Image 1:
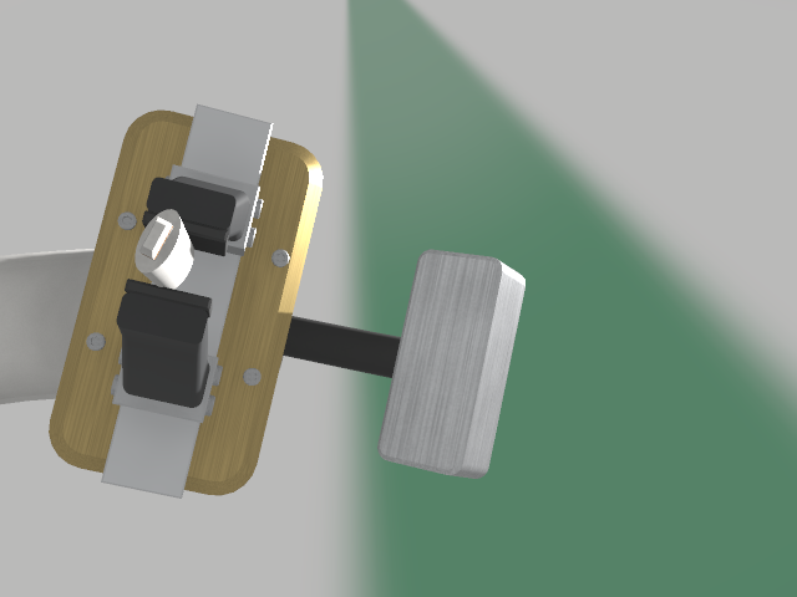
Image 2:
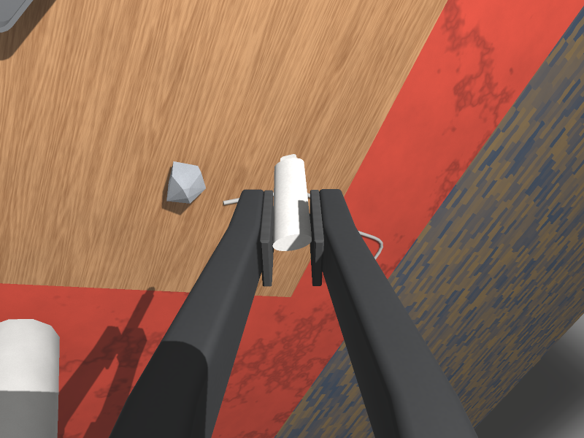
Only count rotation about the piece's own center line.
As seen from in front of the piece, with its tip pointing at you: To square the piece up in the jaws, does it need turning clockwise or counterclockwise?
Counterclockwise
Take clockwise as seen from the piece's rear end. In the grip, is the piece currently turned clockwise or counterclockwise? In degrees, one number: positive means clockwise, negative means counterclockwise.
-14
